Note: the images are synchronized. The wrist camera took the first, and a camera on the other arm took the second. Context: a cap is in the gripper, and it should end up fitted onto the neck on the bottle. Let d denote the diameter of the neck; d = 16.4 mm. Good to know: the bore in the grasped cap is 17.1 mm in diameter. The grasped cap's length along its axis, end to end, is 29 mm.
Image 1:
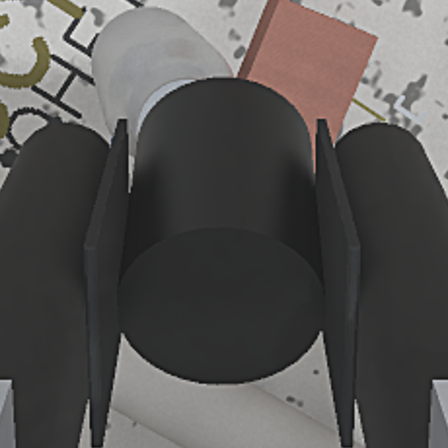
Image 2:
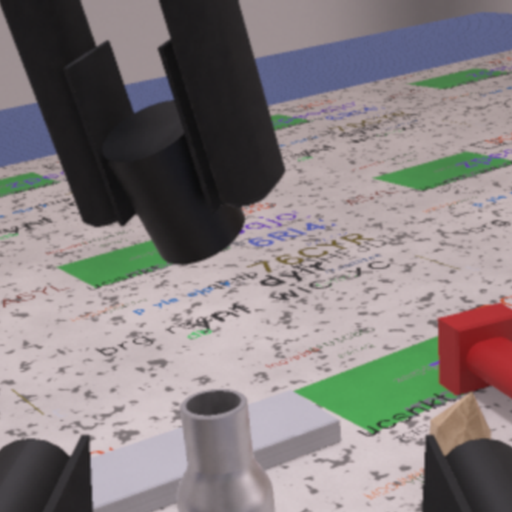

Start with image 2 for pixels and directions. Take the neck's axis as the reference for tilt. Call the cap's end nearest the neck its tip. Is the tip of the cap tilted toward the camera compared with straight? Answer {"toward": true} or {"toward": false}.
{"toward": false}
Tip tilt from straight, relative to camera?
16° away from the camera.
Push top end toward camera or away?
away
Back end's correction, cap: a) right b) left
a
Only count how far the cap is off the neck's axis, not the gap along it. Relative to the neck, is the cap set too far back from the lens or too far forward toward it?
Too far back from the lens, 5 mm.
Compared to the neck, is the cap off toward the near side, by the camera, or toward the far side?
Toward the far side, 5 mm.
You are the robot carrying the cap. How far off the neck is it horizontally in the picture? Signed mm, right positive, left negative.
+2 mm
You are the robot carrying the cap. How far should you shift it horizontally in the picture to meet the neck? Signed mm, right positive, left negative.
-2 mm
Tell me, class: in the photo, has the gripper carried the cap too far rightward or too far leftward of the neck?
It has carried it too far rightward.
